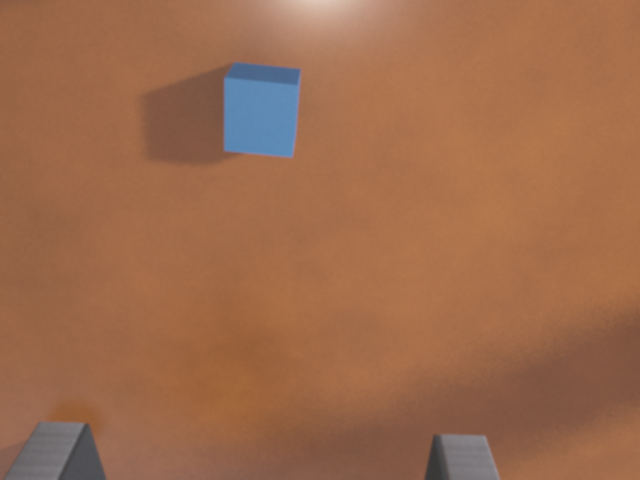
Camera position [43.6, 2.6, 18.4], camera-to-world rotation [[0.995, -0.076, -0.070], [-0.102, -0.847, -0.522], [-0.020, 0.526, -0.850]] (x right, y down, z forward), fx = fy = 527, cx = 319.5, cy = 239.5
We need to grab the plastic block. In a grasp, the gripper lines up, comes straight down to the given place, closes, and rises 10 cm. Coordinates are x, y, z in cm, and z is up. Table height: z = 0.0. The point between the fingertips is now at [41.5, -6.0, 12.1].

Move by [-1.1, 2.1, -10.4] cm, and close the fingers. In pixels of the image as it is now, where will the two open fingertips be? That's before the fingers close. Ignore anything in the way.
[163, 148] and [347, 154]

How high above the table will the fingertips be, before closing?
1.8 cm

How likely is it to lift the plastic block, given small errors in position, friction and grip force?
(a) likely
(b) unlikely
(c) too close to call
c

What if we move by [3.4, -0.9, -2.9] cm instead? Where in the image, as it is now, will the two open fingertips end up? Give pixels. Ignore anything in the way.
[294, 366] and [552, 374]
